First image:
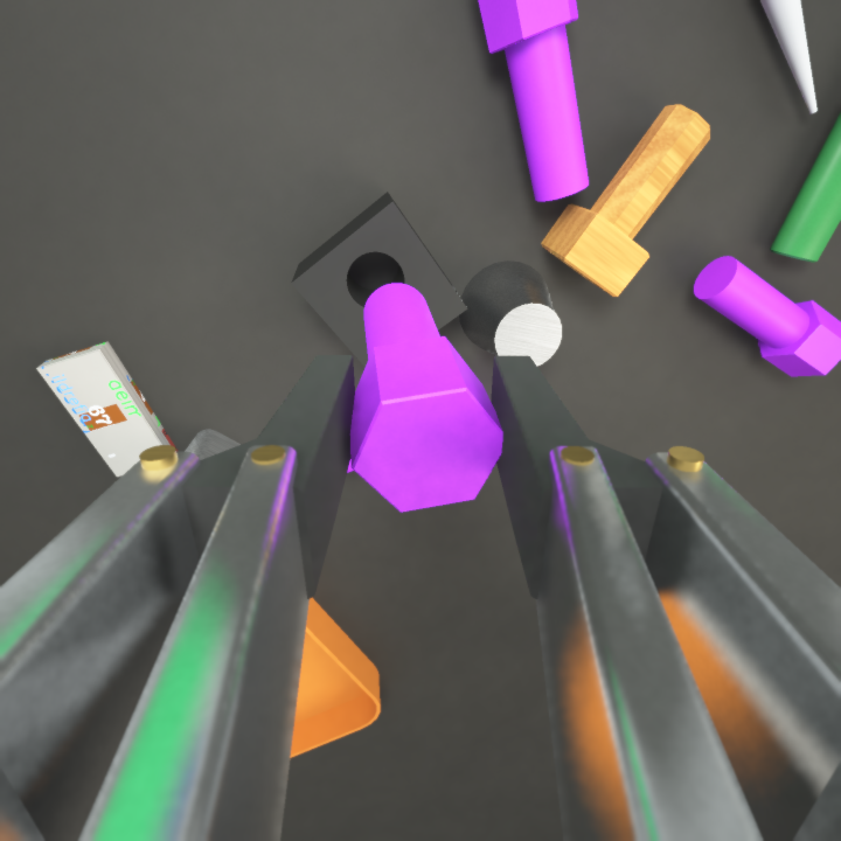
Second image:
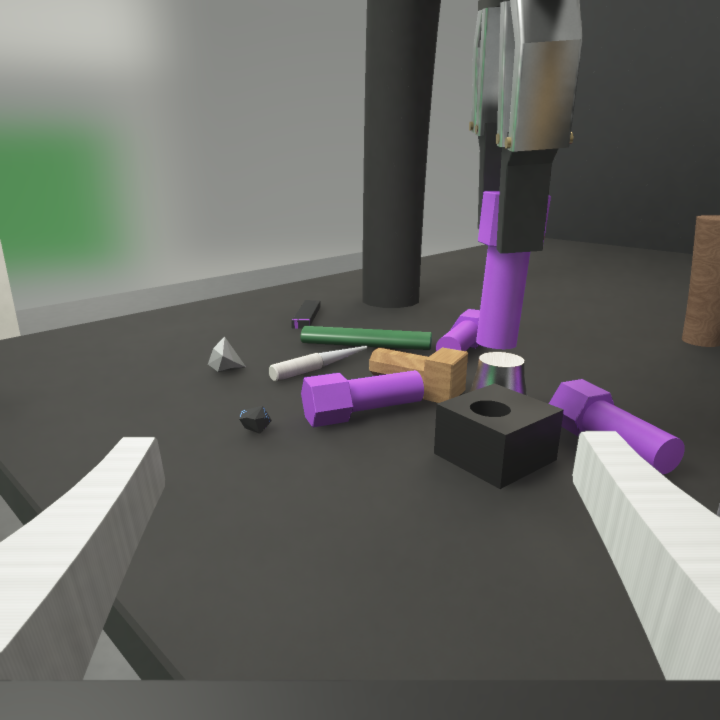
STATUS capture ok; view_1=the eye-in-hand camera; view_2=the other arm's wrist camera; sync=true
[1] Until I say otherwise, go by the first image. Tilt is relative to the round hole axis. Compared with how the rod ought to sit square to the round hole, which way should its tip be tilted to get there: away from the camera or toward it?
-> Away from the camera

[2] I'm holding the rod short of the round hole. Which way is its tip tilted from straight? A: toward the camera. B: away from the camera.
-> A

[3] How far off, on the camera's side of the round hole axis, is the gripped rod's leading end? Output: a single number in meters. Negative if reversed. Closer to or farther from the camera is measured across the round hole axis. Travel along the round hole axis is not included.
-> -0.002

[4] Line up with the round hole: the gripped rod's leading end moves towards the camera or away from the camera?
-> towards

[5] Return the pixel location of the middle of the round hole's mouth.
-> [375, 281]

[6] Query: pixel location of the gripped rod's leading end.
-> [396, 315]

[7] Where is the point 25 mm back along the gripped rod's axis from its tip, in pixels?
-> [404, 346]

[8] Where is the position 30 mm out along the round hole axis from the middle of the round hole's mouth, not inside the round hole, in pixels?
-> [379, 304]

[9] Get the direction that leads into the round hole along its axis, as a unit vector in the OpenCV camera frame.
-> [-0.13, -0.50, 0.86]

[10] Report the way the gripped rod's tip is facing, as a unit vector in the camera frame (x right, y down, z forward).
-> [-0.14, -0.54, 0.83]

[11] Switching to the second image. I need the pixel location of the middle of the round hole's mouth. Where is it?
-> [490, 408]

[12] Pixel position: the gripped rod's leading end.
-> [496, 343]

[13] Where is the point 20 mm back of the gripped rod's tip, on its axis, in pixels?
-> [501, 307]

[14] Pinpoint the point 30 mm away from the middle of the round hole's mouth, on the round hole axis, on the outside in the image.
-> [494, 357]

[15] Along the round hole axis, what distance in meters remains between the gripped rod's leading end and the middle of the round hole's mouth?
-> 0.037 m

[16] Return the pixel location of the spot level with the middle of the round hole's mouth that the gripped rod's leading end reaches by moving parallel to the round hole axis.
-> [490, 404]

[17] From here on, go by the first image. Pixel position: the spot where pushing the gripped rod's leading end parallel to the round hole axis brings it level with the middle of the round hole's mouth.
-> [389, 285]

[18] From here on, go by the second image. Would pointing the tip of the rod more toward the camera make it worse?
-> Yes

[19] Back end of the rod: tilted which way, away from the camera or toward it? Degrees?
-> Away from the camera, 2°

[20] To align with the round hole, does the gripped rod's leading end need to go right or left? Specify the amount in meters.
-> 0.000 m
